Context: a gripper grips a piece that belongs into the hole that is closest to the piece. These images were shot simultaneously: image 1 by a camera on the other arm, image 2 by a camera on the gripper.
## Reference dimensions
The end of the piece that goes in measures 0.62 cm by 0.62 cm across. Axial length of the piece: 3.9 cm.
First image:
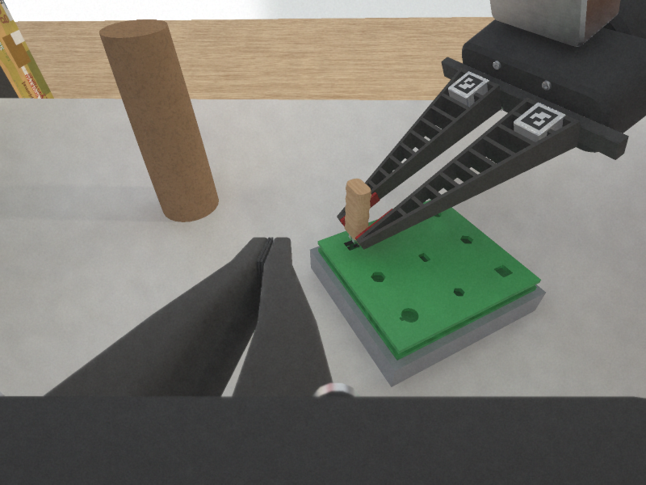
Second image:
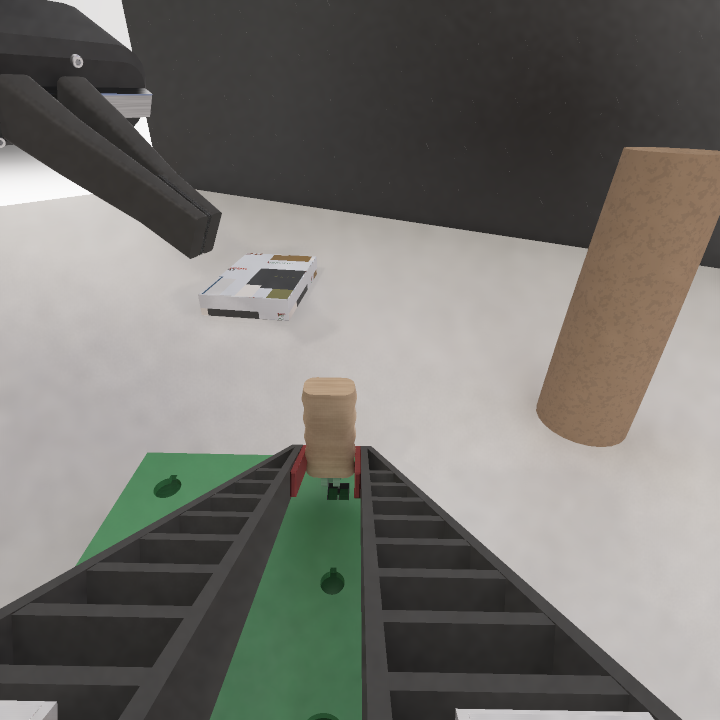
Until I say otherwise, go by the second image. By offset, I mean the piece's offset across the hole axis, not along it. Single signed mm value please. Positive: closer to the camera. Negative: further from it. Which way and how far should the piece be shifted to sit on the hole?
-0.8

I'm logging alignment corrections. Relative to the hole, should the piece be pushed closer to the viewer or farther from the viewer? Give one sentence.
It should be pushed farther from the viewer.

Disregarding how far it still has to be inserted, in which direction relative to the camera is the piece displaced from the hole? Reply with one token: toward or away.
toward

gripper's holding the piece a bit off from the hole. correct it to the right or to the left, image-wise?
to the right

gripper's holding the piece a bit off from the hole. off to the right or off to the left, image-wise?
to the left
